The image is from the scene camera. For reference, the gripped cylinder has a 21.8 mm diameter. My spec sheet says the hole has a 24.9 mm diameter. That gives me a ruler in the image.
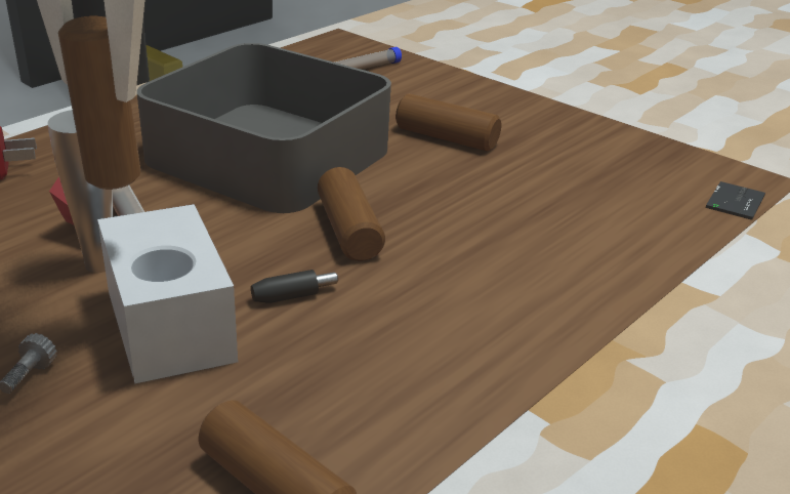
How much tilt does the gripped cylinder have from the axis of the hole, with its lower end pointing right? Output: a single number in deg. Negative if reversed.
1
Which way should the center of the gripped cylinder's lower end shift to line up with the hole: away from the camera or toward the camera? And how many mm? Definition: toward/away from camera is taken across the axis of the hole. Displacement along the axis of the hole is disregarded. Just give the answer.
15.0 mm toward
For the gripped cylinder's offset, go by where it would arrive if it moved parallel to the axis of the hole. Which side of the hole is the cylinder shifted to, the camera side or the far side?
The far side, 15.0 mm.
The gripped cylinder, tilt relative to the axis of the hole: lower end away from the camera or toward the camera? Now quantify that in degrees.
2° away
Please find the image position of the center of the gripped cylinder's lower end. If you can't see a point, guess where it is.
(113, 178)
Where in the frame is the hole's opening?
(162, 263)
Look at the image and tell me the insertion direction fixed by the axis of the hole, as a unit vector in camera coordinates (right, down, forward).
[-0.01, 0.82, 0.57]
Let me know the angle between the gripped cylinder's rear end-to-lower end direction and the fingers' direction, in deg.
3
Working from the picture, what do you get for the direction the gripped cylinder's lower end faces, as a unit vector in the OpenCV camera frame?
[0.01, 0.80, 0.60]
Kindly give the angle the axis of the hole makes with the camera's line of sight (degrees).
58
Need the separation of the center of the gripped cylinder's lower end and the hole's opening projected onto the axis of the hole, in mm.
32.3
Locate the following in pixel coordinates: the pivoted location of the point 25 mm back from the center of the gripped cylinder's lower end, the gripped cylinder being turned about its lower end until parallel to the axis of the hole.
(105, 119)
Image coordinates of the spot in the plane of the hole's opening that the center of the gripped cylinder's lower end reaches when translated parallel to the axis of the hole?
(123, 248)
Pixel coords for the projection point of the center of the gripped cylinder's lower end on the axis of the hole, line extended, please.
(154, 192)
